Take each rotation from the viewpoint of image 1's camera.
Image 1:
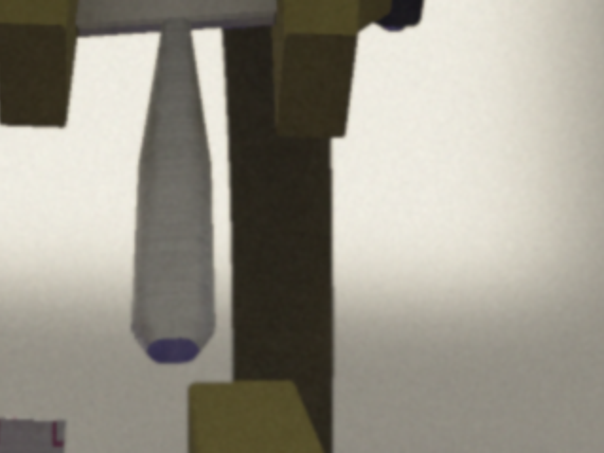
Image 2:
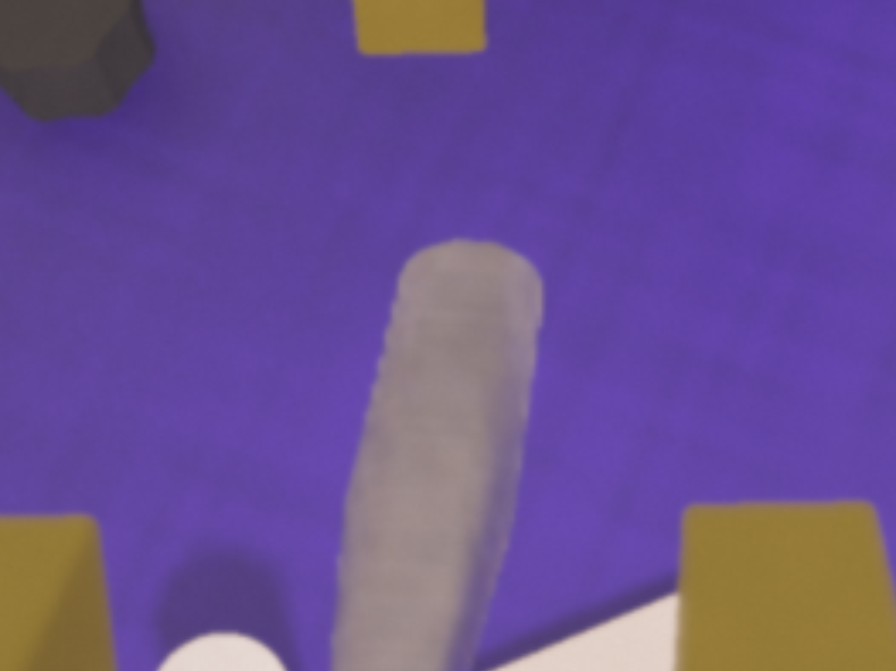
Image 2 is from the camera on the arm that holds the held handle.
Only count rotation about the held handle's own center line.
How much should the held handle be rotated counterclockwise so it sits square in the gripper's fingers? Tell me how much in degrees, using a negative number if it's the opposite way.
-6
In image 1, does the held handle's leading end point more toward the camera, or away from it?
toward
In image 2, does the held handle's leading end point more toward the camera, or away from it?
away
